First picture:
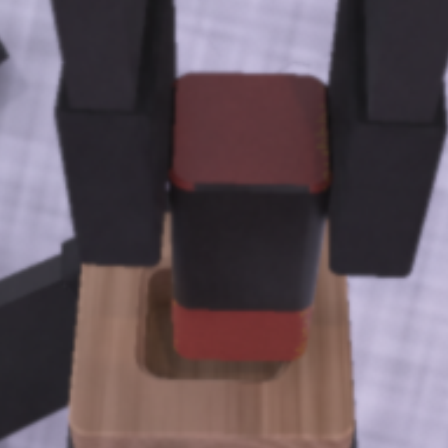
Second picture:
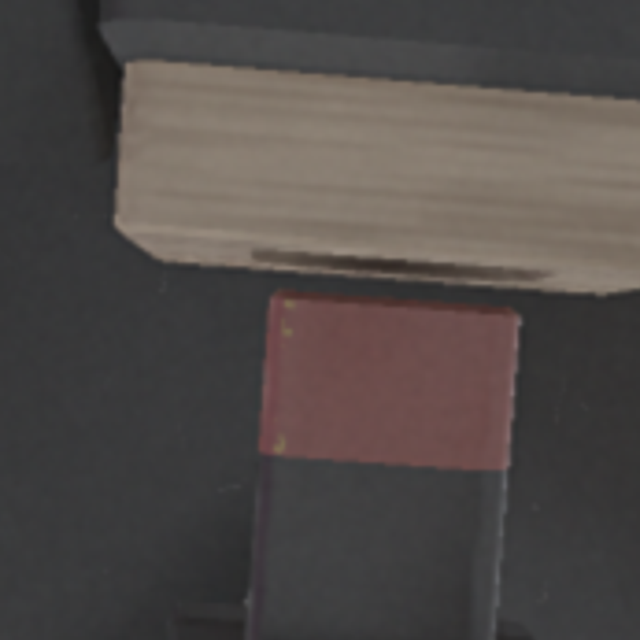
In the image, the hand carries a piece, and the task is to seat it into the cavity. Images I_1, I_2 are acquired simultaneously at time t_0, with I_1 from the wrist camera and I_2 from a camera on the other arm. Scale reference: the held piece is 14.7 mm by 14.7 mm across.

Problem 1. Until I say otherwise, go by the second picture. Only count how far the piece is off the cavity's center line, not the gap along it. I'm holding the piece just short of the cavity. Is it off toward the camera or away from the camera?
It's off away from the camera.
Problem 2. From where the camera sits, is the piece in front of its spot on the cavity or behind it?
behind
